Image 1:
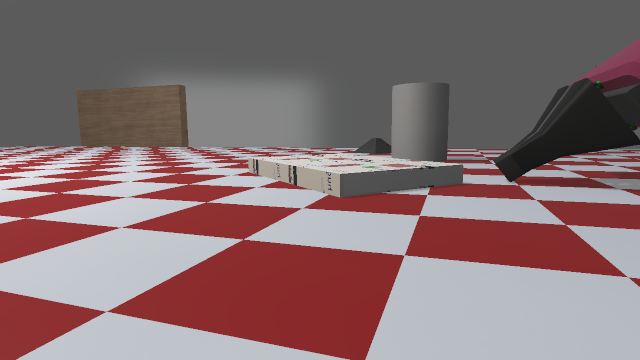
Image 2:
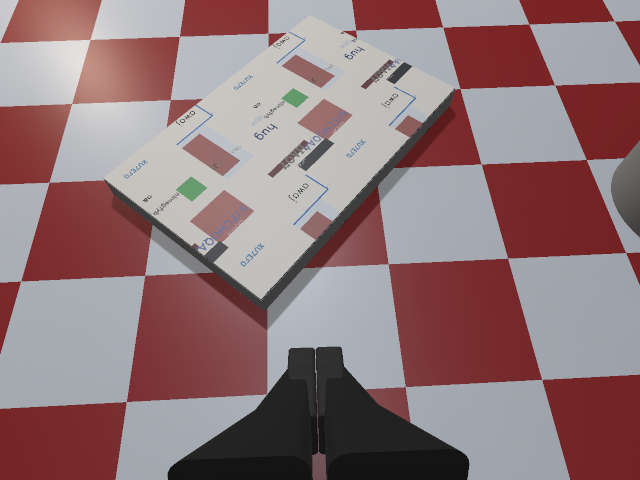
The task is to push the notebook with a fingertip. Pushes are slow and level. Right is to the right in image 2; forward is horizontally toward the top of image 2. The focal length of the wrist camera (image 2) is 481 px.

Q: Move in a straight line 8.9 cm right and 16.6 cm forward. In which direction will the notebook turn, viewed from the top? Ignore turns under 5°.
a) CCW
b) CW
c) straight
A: c

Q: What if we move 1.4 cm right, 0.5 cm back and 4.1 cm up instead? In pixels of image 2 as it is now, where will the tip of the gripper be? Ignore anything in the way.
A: (368, 338)
